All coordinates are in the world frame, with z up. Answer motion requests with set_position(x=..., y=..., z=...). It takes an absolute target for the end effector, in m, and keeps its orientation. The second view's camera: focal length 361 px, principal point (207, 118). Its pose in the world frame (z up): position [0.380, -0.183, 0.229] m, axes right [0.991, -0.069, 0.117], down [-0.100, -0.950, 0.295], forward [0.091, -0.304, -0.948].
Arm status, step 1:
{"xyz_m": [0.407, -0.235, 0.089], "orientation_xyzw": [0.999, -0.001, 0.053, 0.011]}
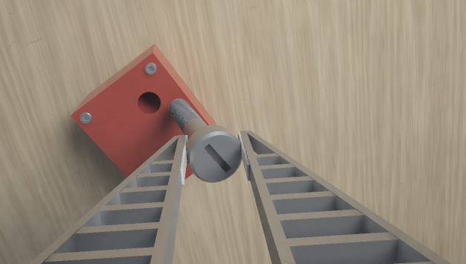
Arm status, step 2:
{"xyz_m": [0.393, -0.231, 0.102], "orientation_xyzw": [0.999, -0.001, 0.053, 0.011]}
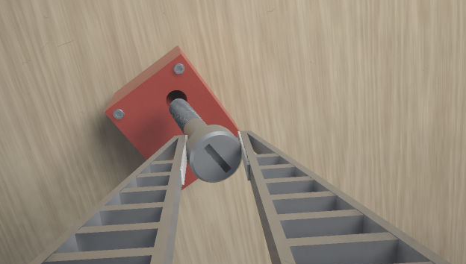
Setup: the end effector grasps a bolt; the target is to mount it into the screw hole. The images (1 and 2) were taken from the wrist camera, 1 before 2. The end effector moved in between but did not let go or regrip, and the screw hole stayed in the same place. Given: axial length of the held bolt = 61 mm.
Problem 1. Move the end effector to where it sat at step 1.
set_position(x=0.407, y=-0.235, z=0.089)
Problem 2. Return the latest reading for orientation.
[0.999, -0.001, 0.053, 0.011]
